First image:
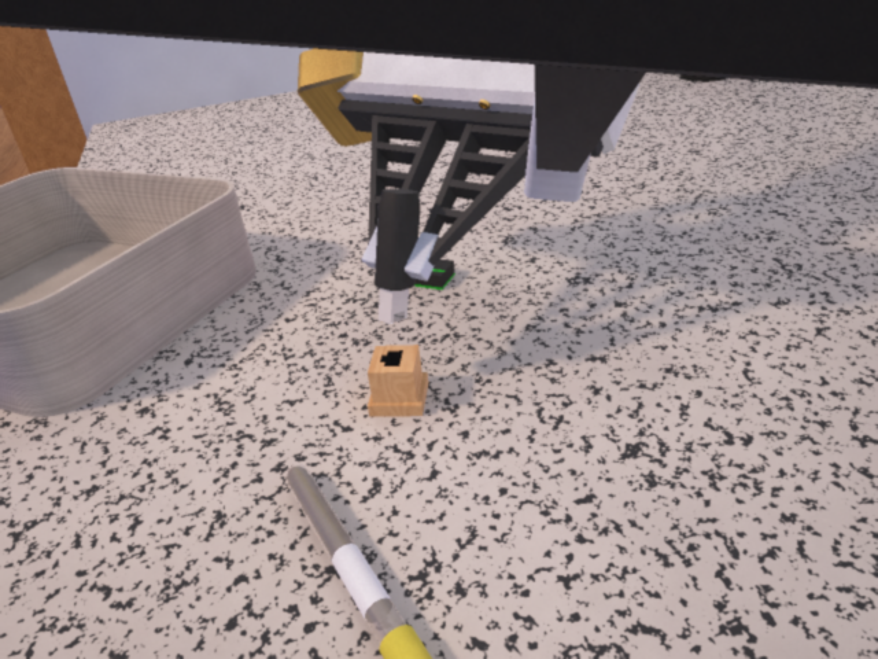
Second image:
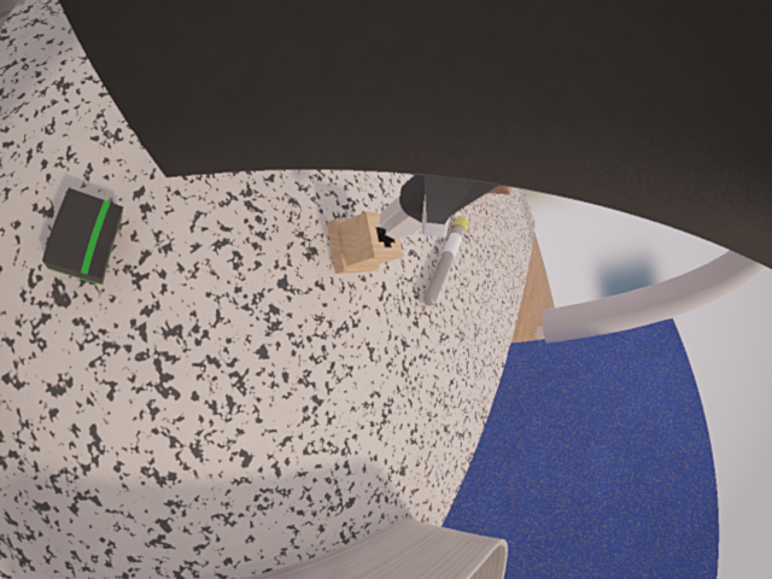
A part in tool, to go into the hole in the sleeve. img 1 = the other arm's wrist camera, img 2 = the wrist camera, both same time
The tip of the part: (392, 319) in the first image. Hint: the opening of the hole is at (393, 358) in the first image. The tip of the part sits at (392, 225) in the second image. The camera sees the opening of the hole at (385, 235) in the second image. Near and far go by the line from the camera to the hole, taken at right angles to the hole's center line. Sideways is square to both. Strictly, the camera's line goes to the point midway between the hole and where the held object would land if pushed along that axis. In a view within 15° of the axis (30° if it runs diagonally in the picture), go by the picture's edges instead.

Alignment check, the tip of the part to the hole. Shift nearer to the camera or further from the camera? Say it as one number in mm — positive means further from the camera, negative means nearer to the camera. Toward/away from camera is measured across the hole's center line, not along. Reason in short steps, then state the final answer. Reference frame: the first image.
The first image: tip at (392, 319), hole at (393, 358)
The second image: tip at (392, 225), hole at (385, 235)
Let g be the gap along the axis, d the offset away from the first image's camera, and s the offset to the right in the first image
s ≈ 2.1 mm
In the first image it looks 16.4 mm out along the axis: 0.83 g + 0.56 d = 16.4
In the second image it looks 3.7 mm out along the axis: 0.81 g - 0.58 d + 0.02 s = 3.7
Solving: g = 12.4 mm, d = 11.0 mm
Final answer: -11.0
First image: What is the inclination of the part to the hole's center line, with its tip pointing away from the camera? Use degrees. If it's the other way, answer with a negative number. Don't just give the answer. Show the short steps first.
If it were straight, the part would be seen about 59° from end-on
It's seen about 72° from end-on
Its rear end leans 72 - 59 = 13° further from the camera, so its tip points nearer to the camera
Final answer: -13
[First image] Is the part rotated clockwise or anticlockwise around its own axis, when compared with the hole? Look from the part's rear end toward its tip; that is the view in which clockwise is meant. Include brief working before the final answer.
Across its tip, its midline runs from (384, 317) to (400, 322)
Matched to the hole, that would run from (382, 318) to (402, 320)
So it's rolled about 29° clockwise
Final answer: clockwise
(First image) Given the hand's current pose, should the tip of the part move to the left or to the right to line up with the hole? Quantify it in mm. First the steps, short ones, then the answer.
Tip at (392, 319), hole at (393, 358)
Gap along the axis ≈ 12.3 mm
Pushed straight in, it lands at (396, 343)
Its miss has a component of 4.9 px to the right
Scale that way ≈ 2.33 px/mm
Offset = 4.9 / 2.33 = 2.1 mm
Final answer: 2.1 mm left
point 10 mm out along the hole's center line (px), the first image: (390, 338)
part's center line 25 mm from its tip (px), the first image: (396, 262)
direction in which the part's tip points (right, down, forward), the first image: [-0.08, 0.94, 0.33]
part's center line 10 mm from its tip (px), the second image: (409, 212)
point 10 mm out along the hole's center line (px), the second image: (404, 228)
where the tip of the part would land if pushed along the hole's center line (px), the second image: (368, 234)
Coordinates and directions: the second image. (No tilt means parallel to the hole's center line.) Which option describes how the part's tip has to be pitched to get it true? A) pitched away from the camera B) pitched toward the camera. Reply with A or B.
B
